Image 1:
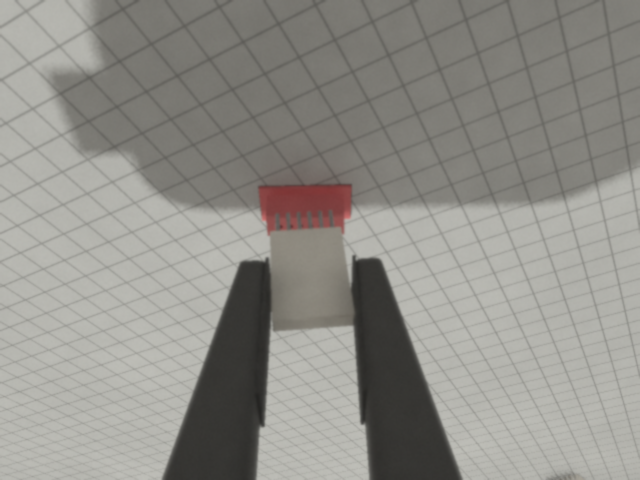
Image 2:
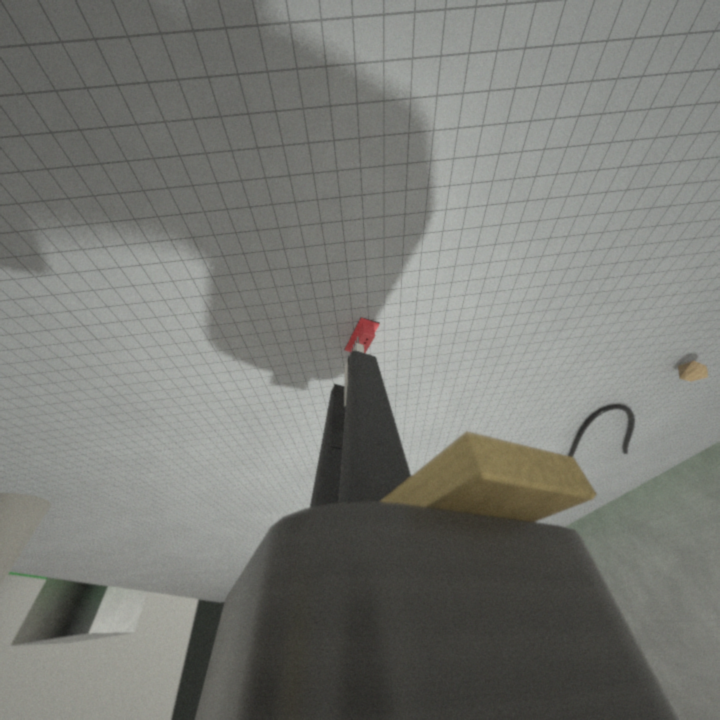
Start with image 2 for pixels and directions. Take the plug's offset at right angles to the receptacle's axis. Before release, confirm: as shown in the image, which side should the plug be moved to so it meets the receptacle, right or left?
Right
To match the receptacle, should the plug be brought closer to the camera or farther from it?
Farther
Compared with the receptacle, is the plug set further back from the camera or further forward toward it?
Further forward
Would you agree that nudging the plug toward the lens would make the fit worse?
Yes
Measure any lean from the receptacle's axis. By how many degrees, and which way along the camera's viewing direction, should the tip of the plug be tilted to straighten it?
3° toward the camera
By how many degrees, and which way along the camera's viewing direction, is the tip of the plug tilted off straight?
3° away from the camera
